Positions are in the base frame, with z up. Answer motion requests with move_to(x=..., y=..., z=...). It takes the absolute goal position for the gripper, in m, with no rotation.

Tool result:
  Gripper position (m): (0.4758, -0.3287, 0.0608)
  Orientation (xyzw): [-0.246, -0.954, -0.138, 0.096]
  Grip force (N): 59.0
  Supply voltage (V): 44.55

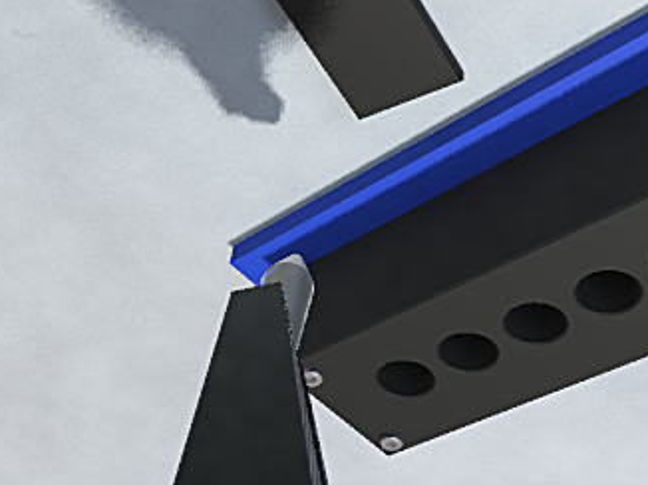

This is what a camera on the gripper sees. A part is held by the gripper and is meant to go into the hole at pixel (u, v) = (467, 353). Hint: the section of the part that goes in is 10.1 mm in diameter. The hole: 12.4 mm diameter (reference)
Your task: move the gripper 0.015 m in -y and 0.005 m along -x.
move_to(x=0.4708, y=-0.3437, z=0.0608)
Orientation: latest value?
[-0.246, -0.954, -0.138, 0.096]
